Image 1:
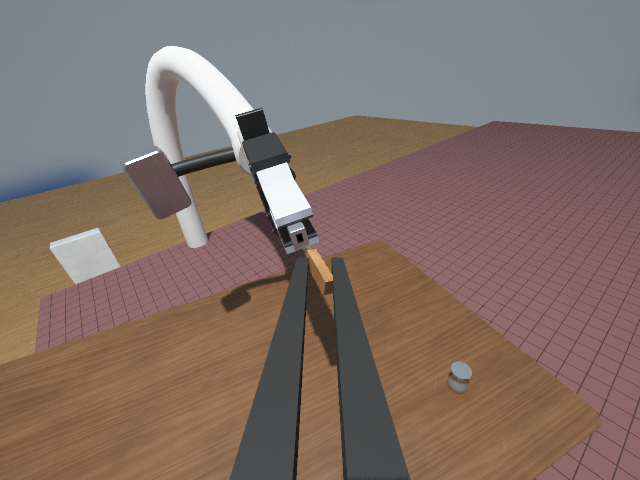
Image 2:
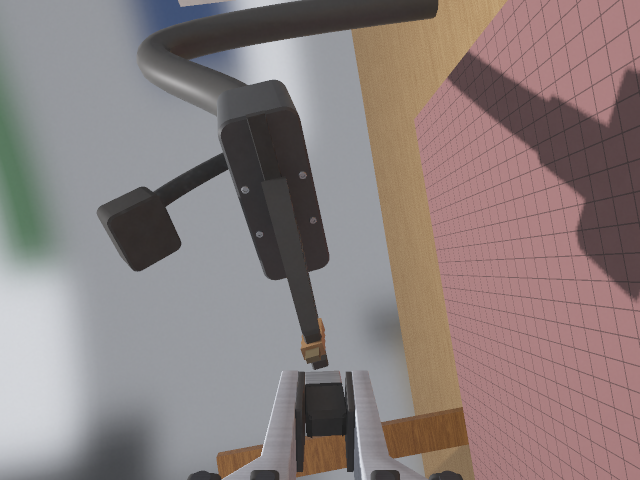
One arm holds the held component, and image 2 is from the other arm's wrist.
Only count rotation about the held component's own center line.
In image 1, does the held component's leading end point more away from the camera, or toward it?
Away

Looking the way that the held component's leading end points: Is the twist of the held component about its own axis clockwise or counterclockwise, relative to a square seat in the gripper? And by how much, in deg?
Clockwise, 6 deg
